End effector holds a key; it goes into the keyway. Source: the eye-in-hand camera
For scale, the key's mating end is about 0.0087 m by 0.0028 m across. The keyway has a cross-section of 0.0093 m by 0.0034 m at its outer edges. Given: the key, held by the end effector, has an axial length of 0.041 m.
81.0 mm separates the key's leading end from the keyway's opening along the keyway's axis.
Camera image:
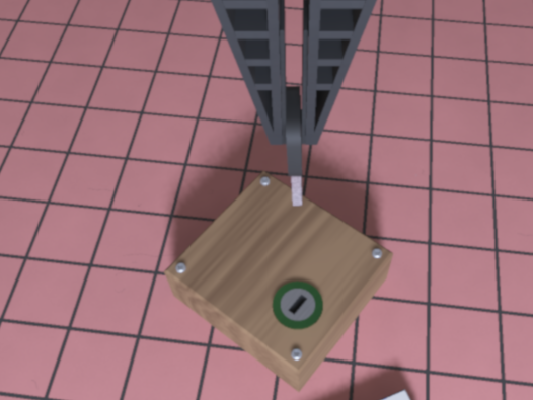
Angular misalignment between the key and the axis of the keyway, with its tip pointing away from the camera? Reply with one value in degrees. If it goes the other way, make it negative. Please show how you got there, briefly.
If it were straight, the key would be seen about 33° from end-on
It's seen about 38° from end-on
Its top leans 38 - 33 = 5° away from the camera, so its tip points towards the camera
Final answer: -5
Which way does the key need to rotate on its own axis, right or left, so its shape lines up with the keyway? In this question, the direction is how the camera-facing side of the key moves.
Left
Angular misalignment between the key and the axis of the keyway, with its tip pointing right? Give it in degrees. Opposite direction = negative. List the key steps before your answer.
Tip at [297, 200]
30 mm back along its center line: [294, 133]
If it were straight, that would be at [297, 140]
The difference has a component of 3.0 px left
At about 3.64 px/mm, that's 3.0 / 3.64 = 0.8 mm
Its top leans asin(0.8 / 30) = 2° that way, so its tip points right
Final answer: 2
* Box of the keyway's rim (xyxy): [287, 294, 307, 314]
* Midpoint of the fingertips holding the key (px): [293, 129]
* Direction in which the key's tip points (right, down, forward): [0.03, 0.60, 0.80]
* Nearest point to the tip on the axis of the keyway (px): [297, 200]
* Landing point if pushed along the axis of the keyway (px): [297, 304]
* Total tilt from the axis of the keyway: 5 deg
